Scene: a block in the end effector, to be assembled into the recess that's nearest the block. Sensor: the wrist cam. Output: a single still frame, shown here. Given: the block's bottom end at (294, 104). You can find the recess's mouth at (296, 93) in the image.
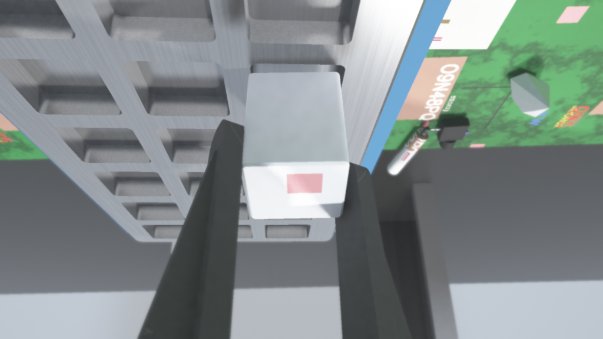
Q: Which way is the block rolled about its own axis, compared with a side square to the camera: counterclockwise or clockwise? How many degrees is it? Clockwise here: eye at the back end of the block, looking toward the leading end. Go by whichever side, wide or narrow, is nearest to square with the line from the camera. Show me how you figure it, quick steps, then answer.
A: Across its leading end, its midline runs from (254, 104) to (334, 103)
Square to the camera, that would run from (254, 104) to (334, 103)
So it's rolled about 0°
Answer: 0°
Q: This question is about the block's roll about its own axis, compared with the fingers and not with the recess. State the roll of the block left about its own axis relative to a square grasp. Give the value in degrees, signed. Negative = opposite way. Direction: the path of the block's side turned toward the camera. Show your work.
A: Across its leading end, its midline runs from (254, 104) to (334, 103)
Square in the fingers, that would run from (257, 89) to (328, 117)
So it's rolled about 29° left
Answer: 29
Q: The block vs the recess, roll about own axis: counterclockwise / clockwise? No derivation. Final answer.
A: Counterclockwise
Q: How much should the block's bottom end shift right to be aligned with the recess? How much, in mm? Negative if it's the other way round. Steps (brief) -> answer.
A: Leading end at (294, 104), recess at (296, 93)
Gap along the axis ≈ 3.3 mm
Pushed straight in, it lands at (294, 92)
Its miss has a component of 1.9 px left
Scale that way ≈ 4.05 px/mm
Offset = 1.9 / 4.05 = 0.5 mm
Answer: 0.5
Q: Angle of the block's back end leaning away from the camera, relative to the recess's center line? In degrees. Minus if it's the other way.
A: -11
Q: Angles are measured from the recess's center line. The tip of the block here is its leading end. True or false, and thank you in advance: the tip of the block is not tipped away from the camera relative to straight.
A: False
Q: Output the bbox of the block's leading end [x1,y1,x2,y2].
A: [250, 72, 337, 131]
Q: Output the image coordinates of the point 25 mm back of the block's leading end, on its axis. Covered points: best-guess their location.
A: (295, 189)
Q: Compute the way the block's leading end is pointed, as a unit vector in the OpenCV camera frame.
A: [-0.02, -0.80, 0.60]
